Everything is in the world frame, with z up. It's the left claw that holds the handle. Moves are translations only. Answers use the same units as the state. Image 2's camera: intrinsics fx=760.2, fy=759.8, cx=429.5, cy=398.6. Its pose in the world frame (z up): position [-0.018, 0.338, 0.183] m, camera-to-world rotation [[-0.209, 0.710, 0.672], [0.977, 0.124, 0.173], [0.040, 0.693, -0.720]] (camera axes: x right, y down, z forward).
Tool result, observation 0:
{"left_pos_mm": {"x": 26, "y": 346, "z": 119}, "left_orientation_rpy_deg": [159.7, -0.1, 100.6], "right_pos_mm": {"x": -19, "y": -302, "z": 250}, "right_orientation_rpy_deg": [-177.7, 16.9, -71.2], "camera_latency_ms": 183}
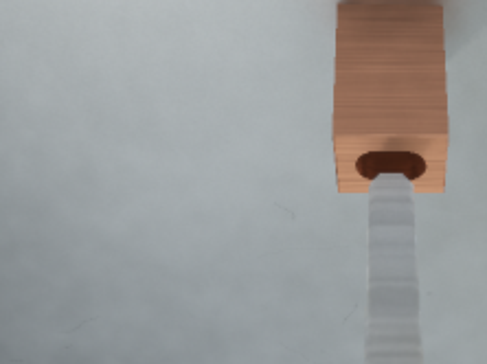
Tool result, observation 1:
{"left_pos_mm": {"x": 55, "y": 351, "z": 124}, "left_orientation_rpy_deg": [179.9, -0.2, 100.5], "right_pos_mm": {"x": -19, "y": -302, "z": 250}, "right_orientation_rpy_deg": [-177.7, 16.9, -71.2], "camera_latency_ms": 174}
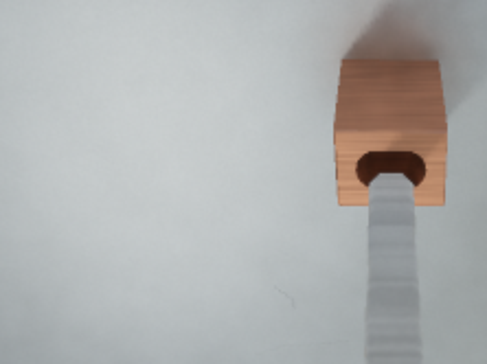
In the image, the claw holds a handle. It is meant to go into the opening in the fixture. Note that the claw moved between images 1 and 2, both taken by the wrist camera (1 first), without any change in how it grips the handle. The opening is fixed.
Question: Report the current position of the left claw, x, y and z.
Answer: {"x": 55, "y": 351, "z": 124}
